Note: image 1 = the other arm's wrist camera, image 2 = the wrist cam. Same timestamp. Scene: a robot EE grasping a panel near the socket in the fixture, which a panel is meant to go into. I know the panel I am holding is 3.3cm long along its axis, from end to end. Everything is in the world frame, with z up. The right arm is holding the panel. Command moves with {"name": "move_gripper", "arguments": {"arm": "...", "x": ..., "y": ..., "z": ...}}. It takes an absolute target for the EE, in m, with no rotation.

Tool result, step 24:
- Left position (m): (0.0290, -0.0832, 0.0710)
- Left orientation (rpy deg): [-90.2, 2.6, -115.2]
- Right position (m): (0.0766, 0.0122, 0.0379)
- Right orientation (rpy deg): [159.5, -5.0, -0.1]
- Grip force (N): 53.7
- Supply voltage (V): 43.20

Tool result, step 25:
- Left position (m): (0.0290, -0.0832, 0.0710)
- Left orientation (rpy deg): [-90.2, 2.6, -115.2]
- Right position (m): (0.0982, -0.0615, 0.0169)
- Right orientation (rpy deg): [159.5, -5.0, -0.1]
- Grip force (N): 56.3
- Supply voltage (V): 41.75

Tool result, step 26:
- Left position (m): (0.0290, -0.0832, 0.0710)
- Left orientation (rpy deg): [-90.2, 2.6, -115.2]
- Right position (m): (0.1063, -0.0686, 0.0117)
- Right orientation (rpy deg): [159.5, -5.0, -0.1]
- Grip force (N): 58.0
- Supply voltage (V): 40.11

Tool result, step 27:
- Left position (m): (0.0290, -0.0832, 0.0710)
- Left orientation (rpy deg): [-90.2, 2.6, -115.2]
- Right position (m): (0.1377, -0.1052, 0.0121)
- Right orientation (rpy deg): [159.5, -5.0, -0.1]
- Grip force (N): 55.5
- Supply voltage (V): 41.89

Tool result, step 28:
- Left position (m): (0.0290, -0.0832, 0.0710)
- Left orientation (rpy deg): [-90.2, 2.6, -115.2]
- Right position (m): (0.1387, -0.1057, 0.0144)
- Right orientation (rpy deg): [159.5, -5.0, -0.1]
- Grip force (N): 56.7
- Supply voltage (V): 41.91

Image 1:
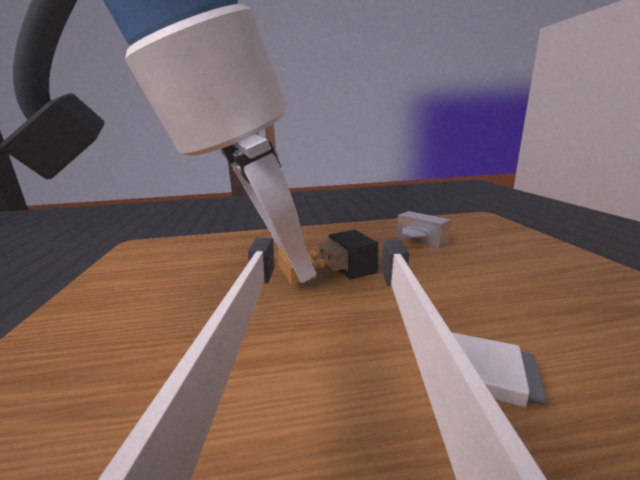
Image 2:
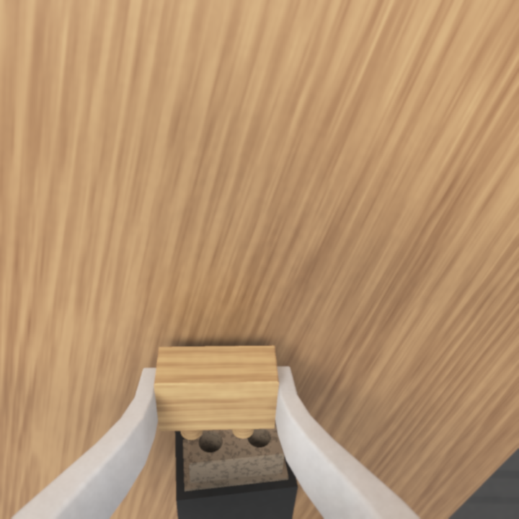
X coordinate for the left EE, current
0.0290 m
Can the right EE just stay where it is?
{"name": "move_gripper", "arguments": {"arm": "right", "x": 0.1387, "y": -0.1057, "z": 0.0144}}
